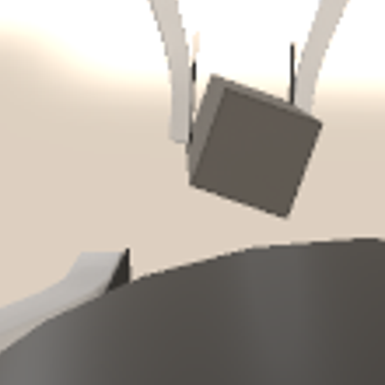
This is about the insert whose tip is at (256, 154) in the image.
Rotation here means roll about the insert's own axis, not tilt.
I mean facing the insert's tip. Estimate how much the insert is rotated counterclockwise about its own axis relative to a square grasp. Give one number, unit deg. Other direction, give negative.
-15

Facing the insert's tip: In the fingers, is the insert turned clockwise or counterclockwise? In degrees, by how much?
15° clockwise

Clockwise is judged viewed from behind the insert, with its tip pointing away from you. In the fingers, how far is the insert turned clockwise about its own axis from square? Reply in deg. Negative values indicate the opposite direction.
-15

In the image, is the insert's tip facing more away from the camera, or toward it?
toward

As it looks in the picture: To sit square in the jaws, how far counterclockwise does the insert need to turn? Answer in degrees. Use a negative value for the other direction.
15
